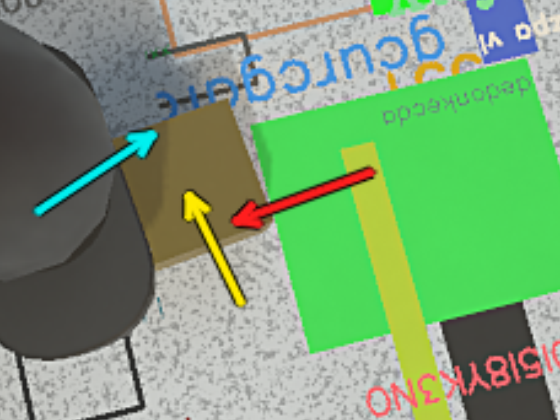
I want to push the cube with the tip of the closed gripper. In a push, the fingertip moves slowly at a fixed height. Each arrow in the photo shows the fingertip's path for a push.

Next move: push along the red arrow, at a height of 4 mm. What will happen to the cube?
It slides, and turns clockwise by about 10° (seen from above).
